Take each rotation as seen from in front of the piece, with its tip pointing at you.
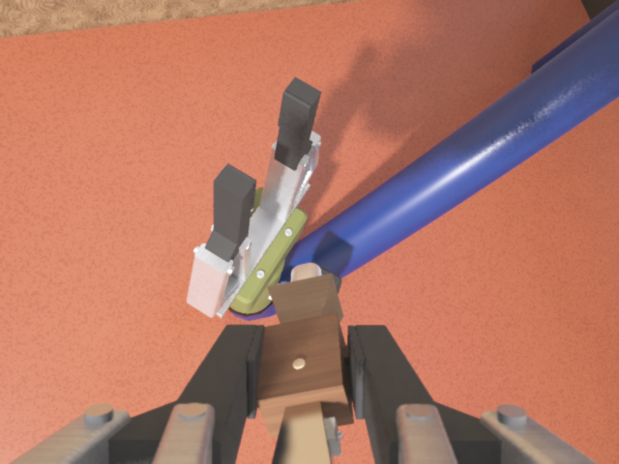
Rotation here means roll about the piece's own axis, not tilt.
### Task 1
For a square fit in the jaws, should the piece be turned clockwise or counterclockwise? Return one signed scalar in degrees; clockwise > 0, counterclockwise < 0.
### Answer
-14
